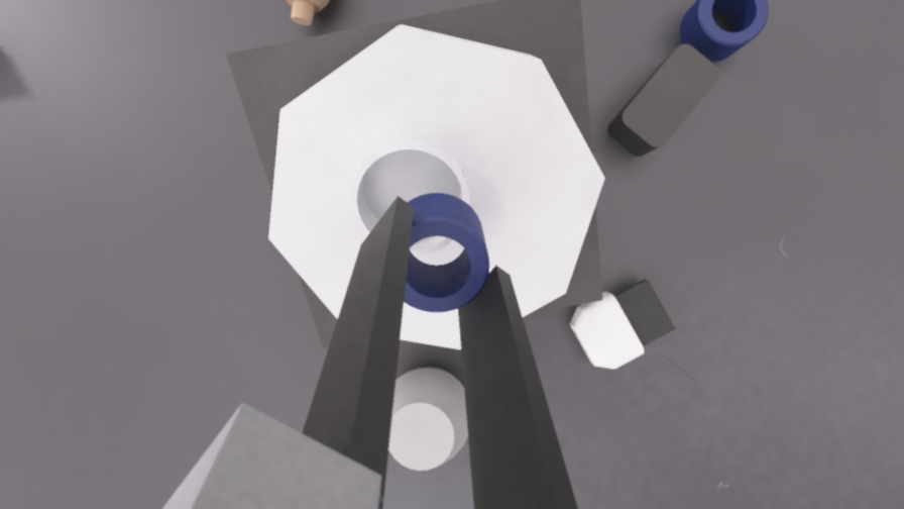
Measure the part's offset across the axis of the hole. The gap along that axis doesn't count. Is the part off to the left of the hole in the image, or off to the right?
It's off to the right.

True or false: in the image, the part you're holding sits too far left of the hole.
False

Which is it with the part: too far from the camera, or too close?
Too far from the camera, 5.9 mm.

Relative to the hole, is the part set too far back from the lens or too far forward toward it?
Too far back from the lens, 5.9 mm.

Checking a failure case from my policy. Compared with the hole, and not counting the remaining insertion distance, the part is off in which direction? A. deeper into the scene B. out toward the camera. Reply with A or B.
A
